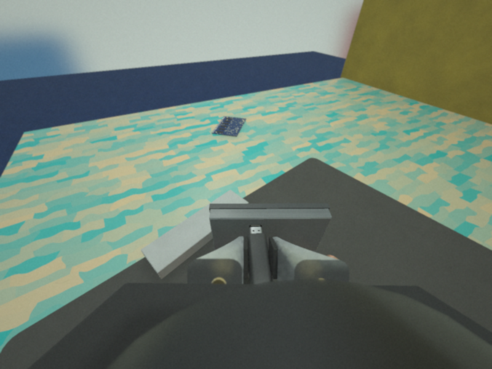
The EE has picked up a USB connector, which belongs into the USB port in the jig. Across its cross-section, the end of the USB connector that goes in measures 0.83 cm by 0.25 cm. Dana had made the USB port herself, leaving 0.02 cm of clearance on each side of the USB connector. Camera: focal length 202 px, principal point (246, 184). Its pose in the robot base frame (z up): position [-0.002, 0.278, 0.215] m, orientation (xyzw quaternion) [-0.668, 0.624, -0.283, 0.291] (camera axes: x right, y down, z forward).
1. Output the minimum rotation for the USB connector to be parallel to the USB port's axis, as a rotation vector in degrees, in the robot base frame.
[0, 0, -2]
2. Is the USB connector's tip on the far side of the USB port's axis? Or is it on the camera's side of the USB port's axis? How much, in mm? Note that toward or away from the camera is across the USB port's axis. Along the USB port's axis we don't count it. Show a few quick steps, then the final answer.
Tip at (255, 227), USB port at (255, 226)
Gap along the axis ≈ 3.7 mm
Pushed straight in, it lands at (255, 223)
Its miss has a component of 2.9 px towards the camera
Scale that way ≈ 0.85 px/mm
Offset = 2.9 / 0.85 = 3.4 mm
Answer: Camera's side, 3.4 mm
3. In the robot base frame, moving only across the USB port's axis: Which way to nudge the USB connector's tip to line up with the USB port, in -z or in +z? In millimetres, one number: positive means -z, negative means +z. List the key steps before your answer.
Move right ≈ 0.0 mm, along [0.08, -0.99, 0.09]
Move away from the camera ≈ 3.4 mm, along [0.01, -0.09, -1.00]
z: 0.0 × 0.09 + 3.4 × -1.0 = -3.4 mm
Answer: 3.4
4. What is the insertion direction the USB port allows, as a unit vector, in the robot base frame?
[1.00, 0.08, 0.00]
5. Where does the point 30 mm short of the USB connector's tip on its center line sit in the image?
(259, 269)
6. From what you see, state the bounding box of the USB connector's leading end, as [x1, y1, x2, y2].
[249, 226, 261, 228]
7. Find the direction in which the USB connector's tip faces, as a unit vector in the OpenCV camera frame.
[-0.05, -0.67, 0.74]
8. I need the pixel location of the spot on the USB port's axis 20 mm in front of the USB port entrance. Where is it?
(257, 251)
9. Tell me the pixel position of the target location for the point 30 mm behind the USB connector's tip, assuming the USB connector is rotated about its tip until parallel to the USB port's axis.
(258, 270)
